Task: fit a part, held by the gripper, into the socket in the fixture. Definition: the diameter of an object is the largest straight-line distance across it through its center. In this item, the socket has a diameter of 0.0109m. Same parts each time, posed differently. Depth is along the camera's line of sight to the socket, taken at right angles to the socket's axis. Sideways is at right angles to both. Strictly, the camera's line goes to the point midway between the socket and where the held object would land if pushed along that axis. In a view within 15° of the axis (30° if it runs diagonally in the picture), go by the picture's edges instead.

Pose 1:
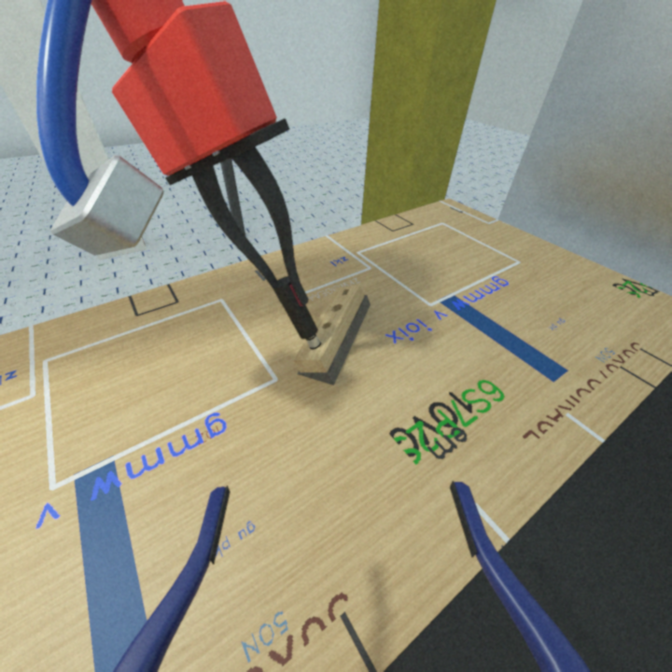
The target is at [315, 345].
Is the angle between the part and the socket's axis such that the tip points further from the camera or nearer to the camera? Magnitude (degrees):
0°

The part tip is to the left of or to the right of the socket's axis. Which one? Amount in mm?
0 mm

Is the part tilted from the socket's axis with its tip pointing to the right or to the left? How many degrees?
0°

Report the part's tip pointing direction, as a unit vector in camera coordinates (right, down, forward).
[0.36, 0.75, 0.55]

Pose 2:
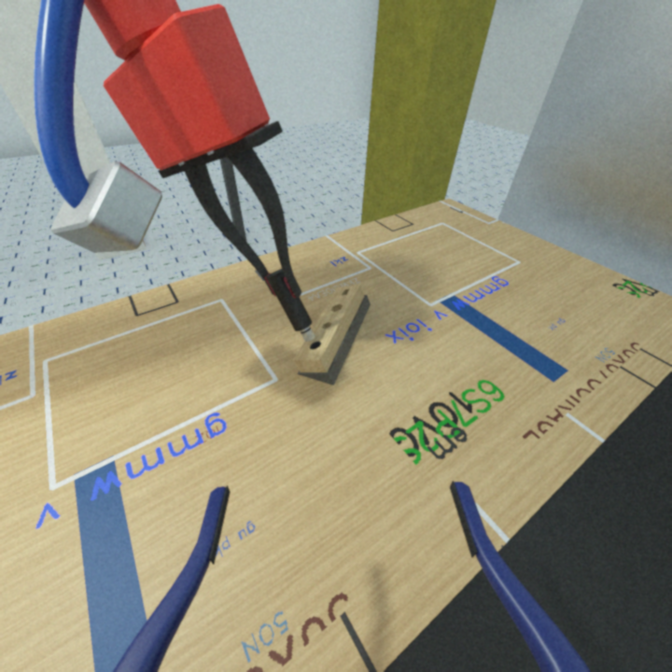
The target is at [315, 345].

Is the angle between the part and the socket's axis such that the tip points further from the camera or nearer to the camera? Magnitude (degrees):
nearer, 11°

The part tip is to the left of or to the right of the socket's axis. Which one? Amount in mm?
left, 1 mm

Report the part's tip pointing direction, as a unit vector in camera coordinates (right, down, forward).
[0.41, 0.83, 0.38]

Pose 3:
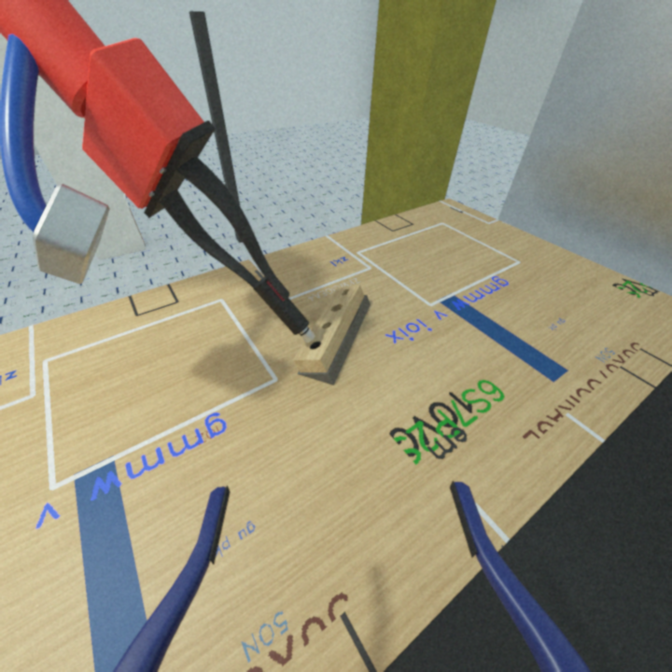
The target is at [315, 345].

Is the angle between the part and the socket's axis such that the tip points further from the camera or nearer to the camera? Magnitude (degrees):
nearer, 10°

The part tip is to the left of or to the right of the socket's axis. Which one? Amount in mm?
left, 1 mm

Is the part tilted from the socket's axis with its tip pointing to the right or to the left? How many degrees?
right, 12°

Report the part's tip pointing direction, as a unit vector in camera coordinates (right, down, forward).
[0.59, 0.71, 0.40]

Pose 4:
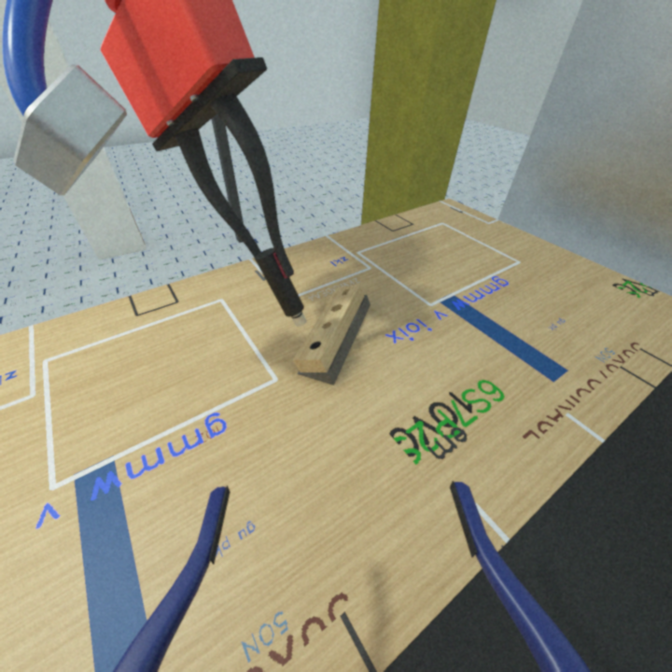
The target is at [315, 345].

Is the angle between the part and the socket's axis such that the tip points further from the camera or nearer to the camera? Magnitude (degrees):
0°

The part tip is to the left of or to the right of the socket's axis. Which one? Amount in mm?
left, 2 mm

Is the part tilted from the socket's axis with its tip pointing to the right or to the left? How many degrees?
0°

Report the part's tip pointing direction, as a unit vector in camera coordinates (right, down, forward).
[0.36, 0.76, 0.55]

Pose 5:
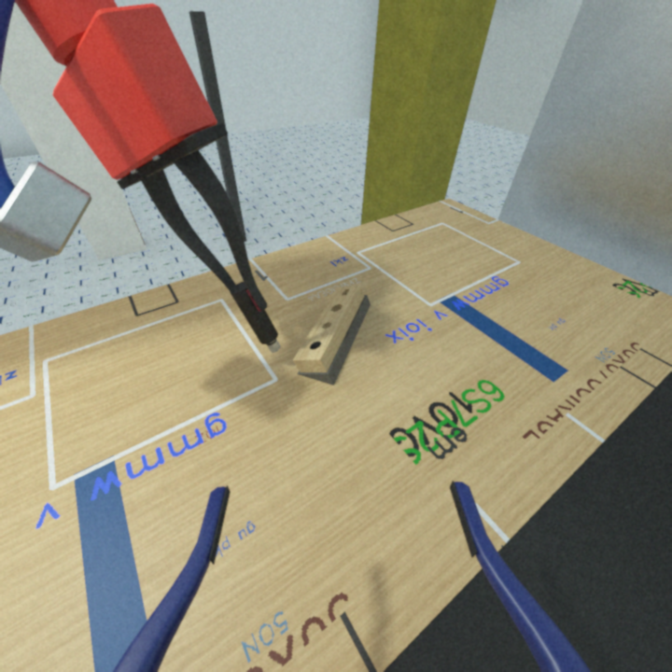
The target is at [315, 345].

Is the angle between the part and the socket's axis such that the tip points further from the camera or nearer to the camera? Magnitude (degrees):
further, 3°

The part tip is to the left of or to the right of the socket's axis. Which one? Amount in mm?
left, 33 mm

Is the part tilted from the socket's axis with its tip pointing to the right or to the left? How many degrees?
left, 2°

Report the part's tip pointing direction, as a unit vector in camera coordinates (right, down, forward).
[0.32, 0.75, 0.59]
